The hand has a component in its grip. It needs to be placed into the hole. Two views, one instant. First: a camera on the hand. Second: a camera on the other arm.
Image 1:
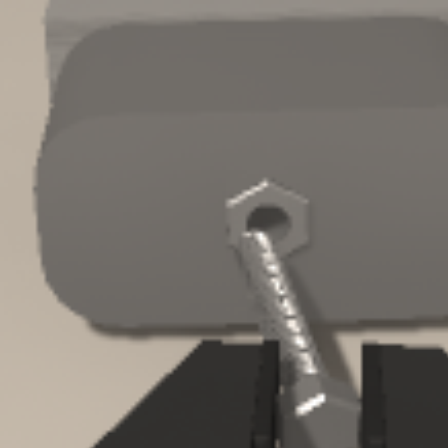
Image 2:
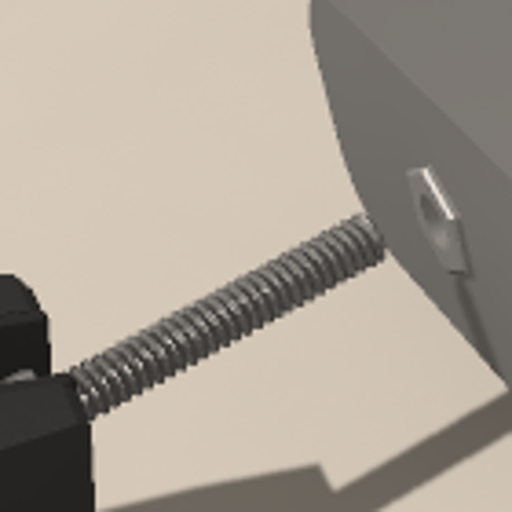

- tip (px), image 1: (254, 247)
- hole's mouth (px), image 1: (268, 224)
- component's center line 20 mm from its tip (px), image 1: (283, 325)
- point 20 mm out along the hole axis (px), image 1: (272, 299)
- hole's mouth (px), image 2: (434, 222)
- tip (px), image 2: (372, 236)
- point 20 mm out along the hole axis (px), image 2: (258, 295)
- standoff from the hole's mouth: 6.3 mm
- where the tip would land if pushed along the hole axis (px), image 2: (425, 214)
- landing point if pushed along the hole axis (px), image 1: (253, 225)

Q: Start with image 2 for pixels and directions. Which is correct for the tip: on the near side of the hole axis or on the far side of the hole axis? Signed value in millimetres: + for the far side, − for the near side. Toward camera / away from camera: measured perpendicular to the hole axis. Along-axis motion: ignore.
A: 1.8

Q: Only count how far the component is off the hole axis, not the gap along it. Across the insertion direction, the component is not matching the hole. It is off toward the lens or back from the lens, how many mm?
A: Back from the lens, 1.8 mm.

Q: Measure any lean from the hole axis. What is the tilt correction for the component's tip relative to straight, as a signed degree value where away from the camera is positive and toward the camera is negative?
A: -8°

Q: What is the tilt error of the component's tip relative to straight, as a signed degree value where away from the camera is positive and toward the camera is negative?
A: +8°

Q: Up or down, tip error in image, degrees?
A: Up 6°

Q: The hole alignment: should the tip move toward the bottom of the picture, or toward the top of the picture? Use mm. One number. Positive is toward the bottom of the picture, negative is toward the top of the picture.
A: 1.2
